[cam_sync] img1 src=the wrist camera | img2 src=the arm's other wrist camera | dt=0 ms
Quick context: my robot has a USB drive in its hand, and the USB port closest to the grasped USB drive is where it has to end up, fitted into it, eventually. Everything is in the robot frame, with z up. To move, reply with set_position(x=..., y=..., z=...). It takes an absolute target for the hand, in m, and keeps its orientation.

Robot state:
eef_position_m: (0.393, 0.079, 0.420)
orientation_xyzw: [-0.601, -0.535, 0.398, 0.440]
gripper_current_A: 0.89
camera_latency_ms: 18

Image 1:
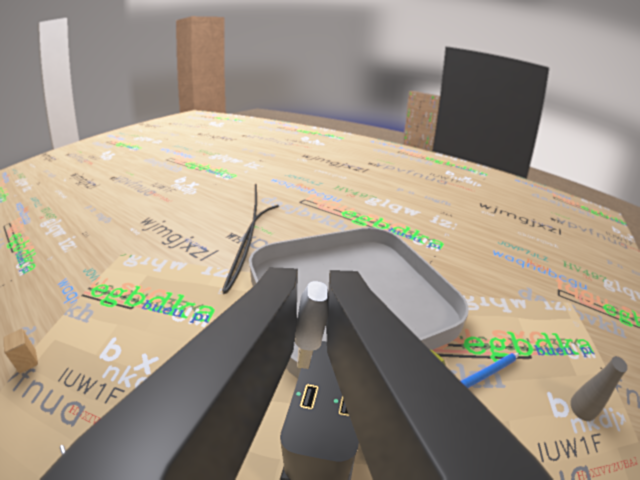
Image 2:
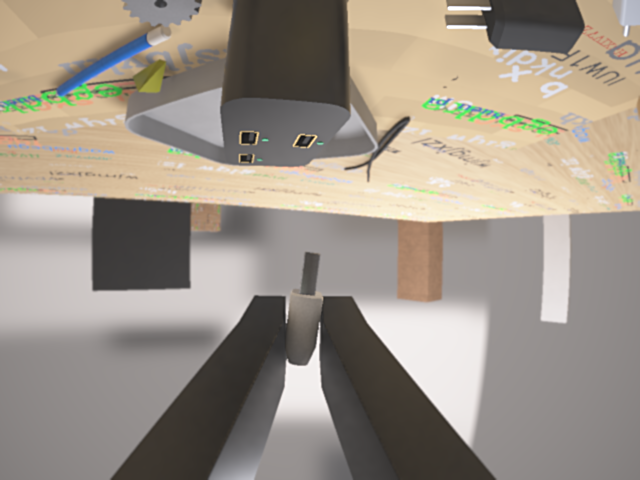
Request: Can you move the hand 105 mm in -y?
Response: set_position(x=0.393, y=-0.026, z=0.420)
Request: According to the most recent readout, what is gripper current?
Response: 0.89 A
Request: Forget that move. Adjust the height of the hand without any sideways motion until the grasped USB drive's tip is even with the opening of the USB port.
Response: set_position(x=0.393, y=0.079, z=0.385)
